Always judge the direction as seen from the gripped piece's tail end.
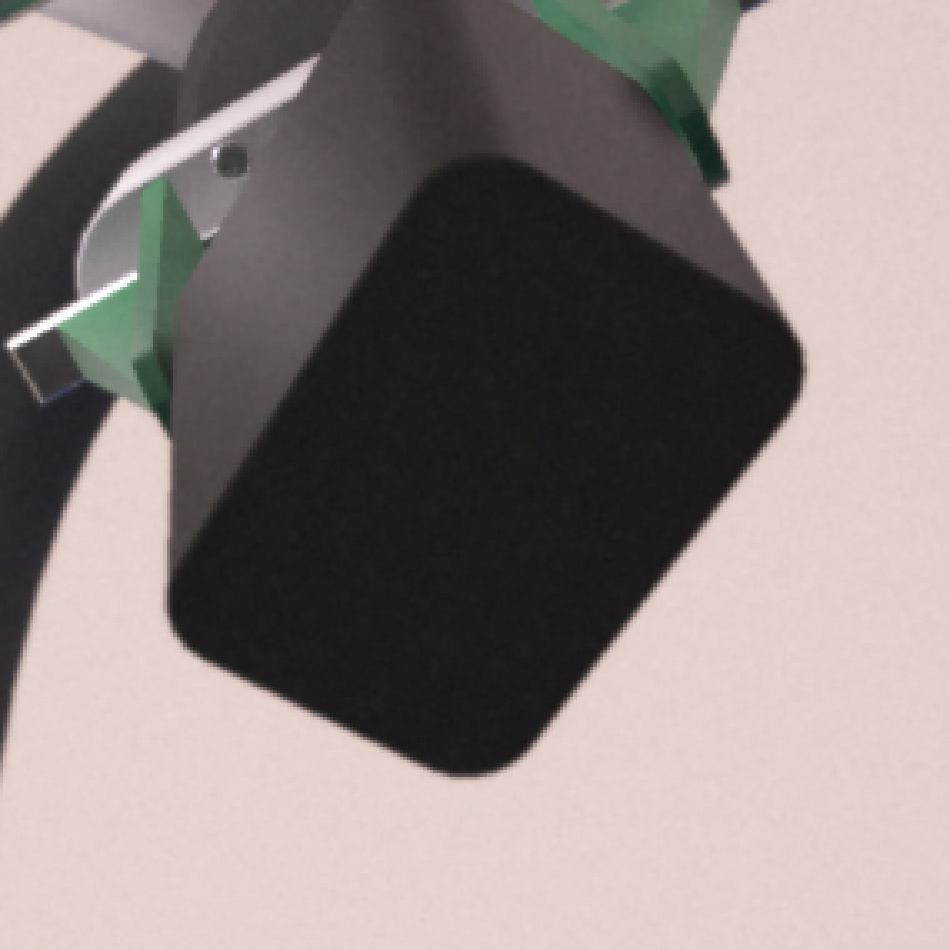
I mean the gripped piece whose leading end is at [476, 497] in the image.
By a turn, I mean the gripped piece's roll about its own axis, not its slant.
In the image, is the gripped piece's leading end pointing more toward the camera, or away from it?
toward
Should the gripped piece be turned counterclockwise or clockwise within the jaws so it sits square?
counterclockwise
